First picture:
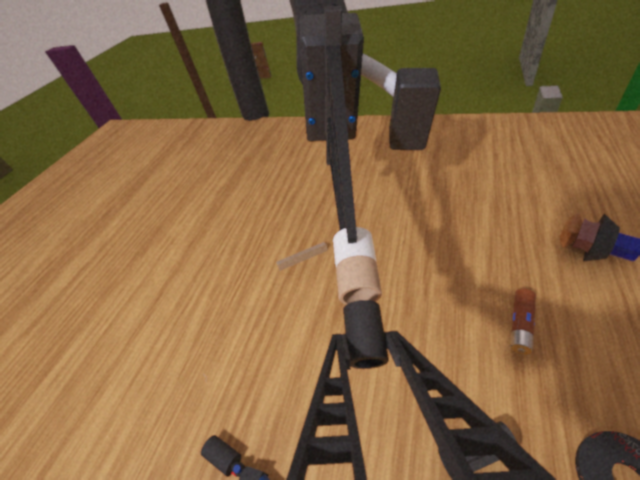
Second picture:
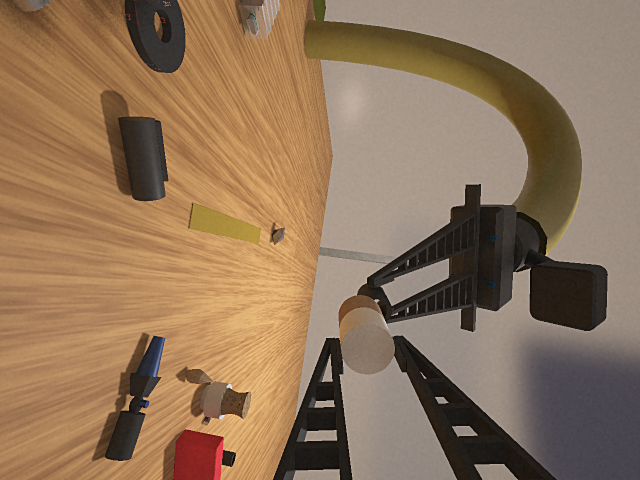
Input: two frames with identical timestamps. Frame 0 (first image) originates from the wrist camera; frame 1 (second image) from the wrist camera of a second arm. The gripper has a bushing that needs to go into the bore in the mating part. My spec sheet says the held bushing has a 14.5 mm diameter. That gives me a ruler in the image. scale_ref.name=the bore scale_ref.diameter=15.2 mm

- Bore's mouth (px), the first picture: (360, 297)
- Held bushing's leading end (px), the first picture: (361, 308)
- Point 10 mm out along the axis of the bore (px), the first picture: (363, 319)
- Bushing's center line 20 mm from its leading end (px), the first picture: (368, 360)
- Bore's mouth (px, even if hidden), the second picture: (359, 315)
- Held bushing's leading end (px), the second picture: (376, 310)
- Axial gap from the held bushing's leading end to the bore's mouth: 9.2 mm
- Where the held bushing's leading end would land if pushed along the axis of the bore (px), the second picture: (379, 317)
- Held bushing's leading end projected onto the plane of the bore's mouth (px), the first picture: (358, 287)

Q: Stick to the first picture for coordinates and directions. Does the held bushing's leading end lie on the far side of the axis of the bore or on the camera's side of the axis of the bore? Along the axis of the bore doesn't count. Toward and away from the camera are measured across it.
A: Camera's side

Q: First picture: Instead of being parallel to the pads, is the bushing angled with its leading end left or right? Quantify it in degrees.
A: 0°

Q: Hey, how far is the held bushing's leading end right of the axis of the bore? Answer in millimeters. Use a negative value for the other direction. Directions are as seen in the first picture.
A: -0.2
